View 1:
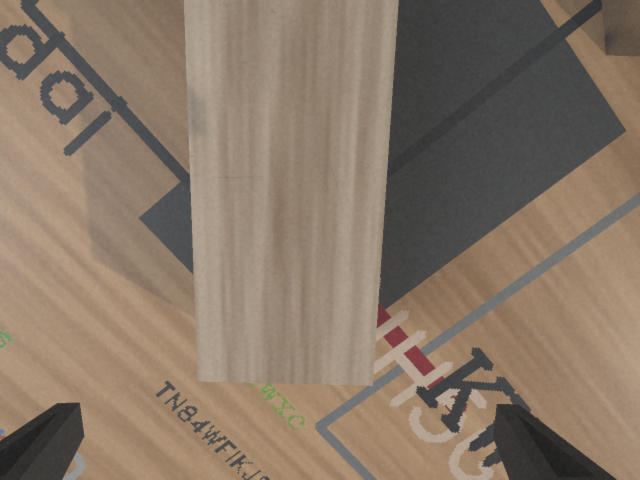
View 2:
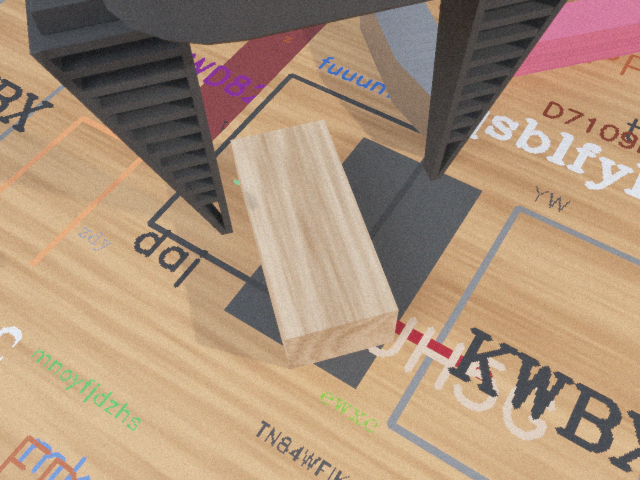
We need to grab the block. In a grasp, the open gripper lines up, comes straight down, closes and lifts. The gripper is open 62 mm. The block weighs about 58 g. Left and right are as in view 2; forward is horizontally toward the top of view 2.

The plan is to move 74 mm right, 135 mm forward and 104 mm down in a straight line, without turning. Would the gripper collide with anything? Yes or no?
Yes
